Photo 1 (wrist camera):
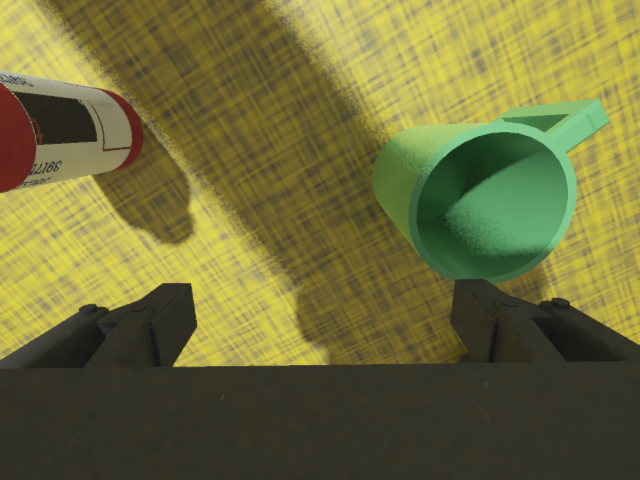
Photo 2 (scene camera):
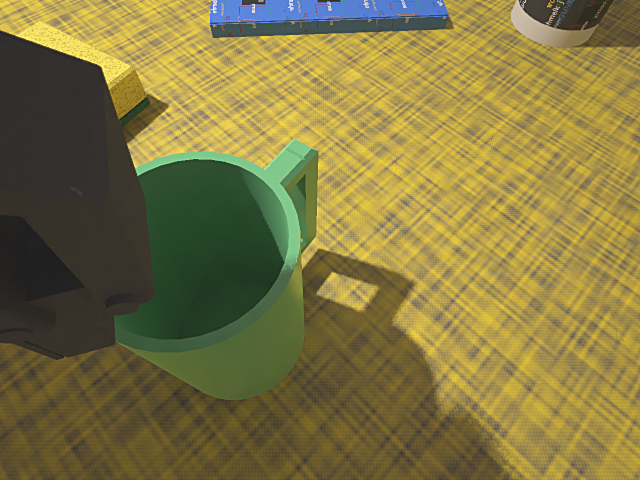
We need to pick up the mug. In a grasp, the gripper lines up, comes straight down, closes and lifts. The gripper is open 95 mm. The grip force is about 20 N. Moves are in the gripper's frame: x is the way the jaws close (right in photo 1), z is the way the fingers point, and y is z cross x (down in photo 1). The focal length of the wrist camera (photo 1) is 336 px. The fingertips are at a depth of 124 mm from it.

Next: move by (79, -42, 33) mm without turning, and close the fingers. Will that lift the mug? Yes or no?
Yes

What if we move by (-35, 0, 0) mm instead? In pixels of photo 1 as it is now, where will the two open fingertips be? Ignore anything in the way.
(100, 306) and (356, 302)

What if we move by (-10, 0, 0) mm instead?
(168, 304) and (425, 301)
